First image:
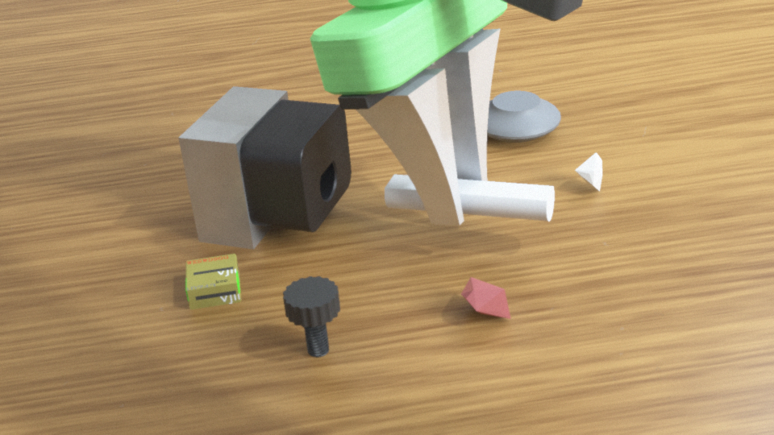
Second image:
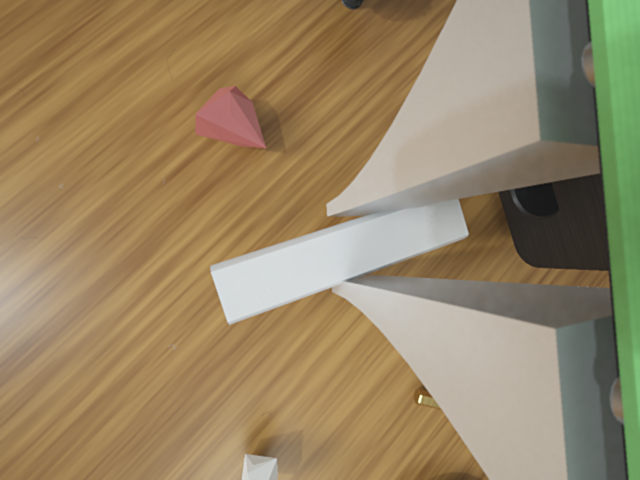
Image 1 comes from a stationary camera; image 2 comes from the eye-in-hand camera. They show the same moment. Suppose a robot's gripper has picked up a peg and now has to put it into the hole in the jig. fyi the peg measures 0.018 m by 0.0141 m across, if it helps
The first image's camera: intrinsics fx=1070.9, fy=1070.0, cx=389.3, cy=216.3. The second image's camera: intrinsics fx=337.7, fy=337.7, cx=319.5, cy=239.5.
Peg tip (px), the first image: x=390, y=190
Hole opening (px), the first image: x=328, y=180
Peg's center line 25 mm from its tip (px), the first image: x=437, y=193
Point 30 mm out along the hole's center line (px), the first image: x=383, y=186
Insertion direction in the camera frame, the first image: [-0.94, -0.12, 0.32]
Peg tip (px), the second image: x=453, y=214
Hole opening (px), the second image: x=534, y=190
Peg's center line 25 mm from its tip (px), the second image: x=390, y=236
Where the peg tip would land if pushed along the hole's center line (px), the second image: x=531, y=189
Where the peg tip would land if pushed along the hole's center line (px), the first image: x=328, y=182
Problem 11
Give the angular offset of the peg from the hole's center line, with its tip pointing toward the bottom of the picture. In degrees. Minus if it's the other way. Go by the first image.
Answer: 1.8
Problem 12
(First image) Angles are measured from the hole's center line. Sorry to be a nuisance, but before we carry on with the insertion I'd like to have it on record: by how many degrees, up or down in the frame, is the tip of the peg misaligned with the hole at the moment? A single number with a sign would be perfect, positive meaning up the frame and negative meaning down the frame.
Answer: -1.8°
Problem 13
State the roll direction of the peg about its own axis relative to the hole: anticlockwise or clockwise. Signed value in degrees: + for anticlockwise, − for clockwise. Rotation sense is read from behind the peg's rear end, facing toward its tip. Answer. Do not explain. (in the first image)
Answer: -1.9
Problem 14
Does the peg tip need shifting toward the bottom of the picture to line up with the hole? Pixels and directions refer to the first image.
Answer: No
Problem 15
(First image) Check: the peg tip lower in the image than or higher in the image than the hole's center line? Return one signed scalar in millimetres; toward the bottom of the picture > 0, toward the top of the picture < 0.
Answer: 1.3
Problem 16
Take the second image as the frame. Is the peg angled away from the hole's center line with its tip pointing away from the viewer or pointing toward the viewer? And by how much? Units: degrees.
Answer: Away, 1.6°
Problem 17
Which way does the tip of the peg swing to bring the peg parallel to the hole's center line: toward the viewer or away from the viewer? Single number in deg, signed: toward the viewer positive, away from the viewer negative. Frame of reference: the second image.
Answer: 1.6
